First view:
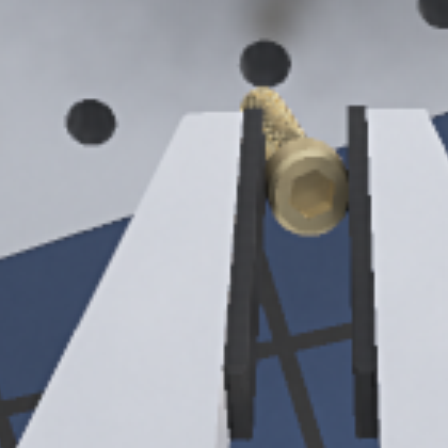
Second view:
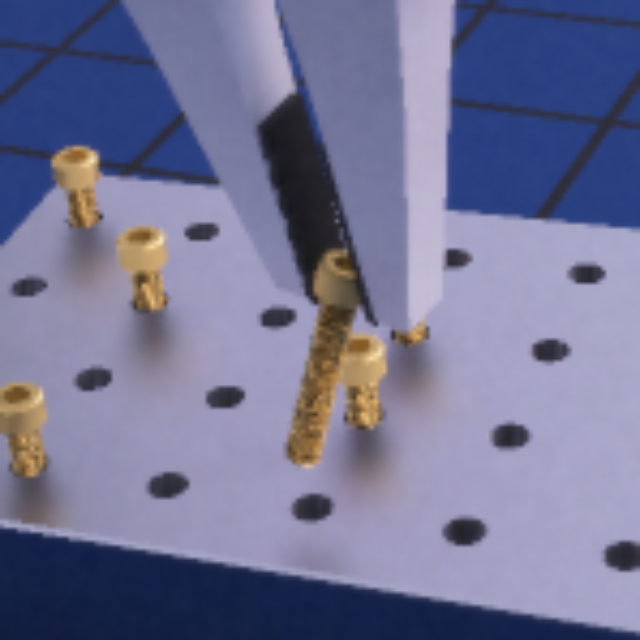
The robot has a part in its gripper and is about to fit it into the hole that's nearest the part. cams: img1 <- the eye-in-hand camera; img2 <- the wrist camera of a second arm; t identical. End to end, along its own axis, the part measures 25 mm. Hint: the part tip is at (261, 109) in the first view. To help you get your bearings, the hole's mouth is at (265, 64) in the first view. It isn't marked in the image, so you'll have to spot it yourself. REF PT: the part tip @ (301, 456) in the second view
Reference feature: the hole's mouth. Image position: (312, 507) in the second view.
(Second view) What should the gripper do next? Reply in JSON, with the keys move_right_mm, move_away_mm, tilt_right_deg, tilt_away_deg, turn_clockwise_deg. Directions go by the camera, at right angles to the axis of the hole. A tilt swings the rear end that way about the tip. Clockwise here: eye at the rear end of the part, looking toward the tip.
{"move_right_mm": 0.5, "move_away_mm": 0.5, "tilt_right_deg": -17, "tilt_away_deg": -1, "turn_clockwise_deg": 0}
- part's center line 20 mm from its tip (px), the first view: (301, 175)
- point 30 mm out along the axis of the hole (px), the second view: (284, 280)
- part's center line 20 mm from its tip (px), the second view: (339, 301)
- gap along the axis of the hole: 8 mm
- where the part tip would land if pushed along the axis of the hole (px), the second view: (308, 511)
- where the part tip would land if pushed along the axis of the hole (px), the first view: (265, 71)
